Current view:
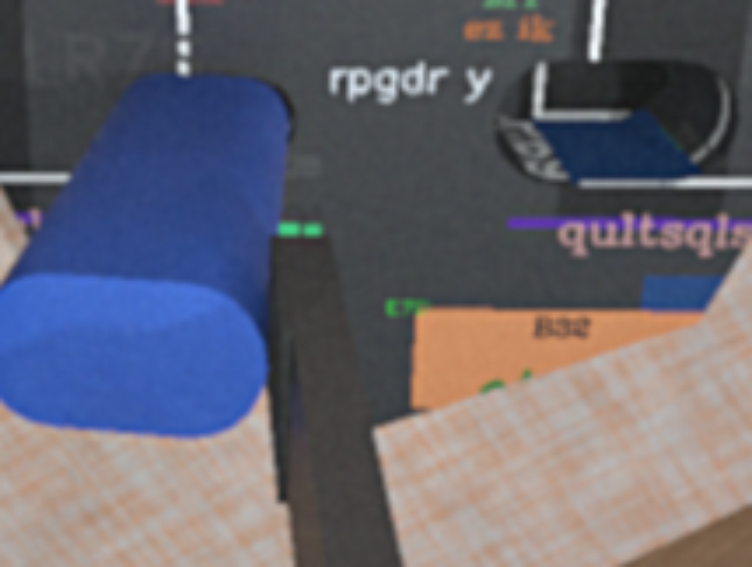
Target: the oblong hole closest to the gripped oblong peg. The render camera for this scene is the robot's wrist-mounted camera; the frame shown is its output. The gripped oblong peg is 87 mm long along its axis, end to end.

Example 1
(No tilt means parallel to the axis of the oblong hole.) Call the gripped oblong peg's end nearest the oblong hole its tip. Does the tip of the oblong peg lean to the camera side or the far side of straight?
It leans to the far side, by 7°.
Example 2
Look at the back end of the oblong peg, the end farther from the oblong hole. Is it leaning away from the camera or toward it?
Toward it
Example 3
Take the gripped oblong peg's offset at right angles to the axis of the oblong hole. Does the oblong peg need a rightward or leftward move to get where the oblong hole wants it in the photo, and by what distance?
Rightward, 1.9 mm
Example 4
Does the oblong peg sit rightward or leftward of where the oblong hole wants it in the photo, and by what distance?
Leftward, 1.9 mm
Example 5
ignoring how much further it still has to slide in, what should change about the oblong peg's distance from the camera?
make it farther
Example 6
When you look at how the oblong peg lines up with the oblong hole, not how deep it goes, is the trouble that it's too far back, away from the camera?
No
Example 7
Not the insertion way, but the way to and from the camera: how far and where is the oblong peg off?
2.5 mm too close to the camera
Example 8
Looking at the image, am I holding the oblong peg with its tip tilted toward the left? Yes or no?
No
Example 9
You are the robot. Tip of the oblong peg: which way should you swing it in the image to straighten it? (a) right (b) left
b
